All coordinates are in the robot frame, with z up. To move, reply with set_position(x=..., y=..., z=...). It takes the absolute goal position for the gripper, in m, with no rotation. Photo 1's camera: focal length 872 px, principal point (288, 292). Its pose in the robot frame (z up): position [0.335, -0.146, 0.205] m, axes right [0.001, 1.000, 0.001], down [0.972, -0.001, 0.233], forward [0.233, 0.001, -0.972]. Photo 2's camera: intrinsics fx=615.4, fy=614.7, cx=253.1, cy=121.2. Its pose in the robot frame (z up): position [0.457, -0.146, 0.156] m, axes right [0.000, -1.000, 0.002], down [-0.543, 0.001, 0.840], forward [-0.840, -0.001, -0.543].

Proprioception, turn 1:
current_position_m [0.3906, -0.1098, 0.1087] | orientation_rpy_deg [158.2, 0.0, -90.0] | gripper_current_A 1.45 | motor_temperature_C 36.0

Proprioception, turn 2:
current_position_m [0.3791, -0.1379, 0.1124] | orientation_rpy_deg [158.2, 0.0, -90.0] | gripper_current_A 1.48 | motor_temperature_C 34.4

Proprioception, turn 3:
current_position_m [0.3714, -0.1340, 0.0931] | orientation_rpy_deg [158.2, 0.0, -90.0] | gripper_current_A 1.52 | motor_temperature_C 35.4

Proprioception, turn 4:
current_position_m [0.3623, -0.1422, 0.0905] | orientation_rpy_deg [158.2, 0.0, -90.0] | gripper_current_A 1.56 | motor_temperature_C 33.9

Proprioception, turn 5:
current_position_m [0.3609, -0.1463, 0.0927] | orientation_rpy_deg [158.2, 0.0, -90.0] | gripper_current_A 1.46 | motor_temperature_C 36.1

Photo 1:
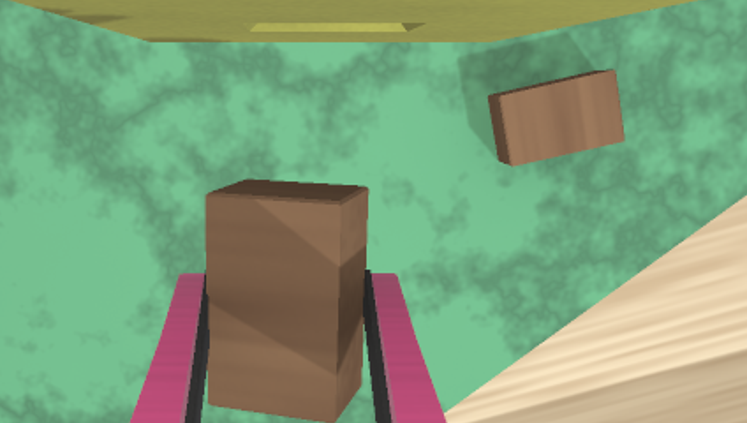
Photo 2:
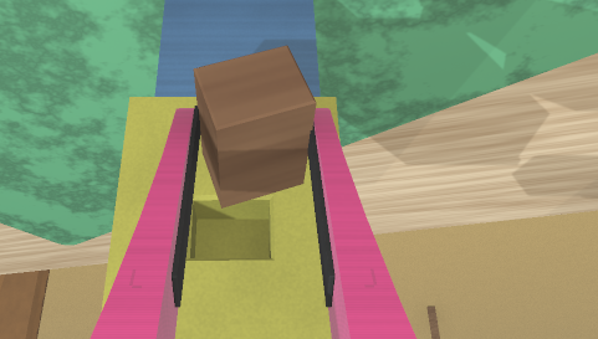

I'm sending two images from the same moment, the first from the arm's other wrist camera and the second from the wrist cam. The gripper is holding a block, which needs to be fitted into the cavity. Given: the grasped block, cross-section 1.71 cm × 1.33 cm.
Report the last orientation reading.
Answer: [158.2, 0.0, -90.0]
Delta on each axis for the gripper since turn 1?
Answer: [-0.0297, -0.0365, -0.0160]
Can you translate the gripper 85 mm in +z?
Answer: set_position(x=0.3609, y=-0.1463, z=0.1777)
